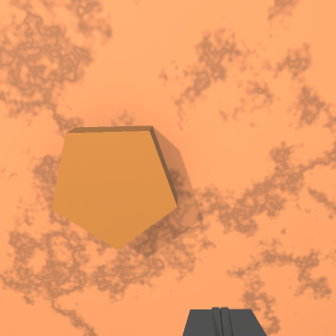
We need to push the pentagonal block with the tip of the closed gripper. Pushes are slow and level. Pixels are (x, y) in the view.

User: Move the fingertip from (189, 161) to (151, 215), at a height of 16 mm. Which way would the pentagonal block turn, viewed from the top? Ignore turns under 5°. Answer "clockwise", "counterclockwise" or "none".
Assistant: clockwise
